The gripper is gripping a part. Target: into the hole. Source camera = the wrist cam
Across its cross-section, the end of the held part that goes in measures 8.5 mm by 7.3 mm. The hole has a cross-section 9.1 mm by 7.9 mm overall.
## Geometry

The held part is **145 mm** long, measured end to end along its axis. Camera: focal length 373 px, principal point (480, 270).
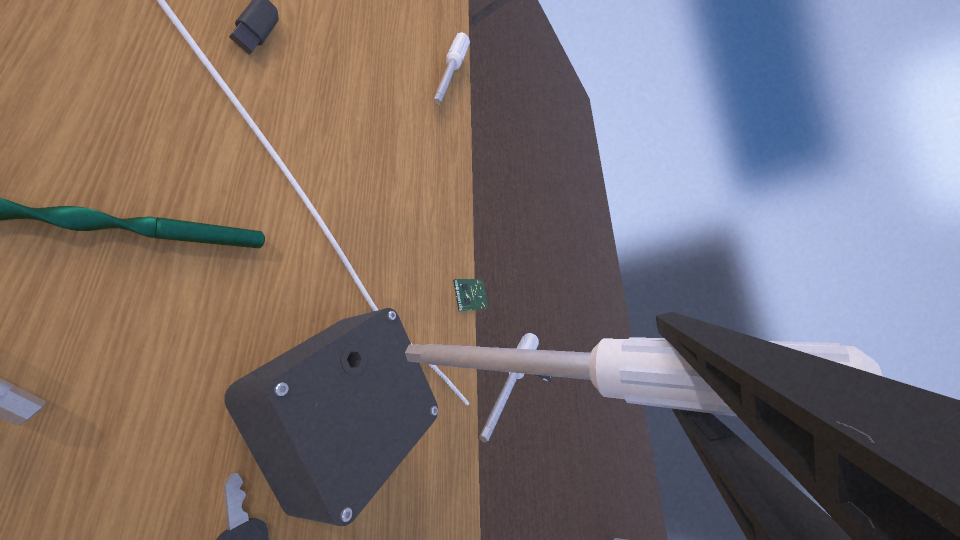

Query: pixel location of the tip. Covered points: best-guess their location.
(411, 352)
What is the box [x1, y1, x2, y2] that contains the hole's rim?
[347, 351, 361, 367]
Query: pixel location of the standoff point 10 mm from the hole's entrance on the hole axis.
(367, 357)
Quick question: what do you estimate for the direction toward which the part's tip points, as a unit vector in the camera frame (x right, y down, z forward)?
[-0.82, 0.07, 0.57]
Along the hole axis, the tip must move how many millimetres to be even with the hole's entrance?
41 mm
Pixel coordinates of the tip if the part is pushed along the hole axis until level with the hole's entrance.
(351, 362)
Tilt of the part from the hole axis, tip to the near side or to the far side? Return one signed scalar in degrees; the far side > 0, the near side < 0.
+2
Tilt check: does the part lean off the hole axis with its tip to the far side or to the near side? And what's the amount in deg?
2 degrees to the far side
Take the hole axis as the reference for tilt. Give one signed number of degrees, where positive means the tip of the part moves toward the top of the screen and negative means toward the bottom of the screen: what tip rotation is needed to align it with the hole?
-9
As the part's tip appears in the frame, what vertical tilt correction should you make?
Tip tilted down
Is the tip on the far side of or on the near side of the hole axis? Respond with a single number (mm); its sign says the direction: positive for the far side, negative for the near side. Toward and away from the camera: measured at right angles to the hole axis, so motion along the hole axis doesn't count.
-2
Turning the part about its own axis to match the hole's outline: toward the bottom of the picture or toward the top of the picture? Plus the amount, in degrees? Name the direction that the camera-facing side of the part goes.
0 degrees
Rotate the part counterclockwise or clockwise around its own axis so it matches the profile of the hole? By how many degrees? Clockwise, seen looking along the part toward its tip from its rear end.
0 degrees
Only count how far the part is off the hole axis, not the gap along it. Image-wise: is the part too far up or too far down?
Too far down
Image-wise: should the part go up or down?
Up
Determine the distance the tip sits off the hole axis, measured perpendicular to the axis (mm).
2
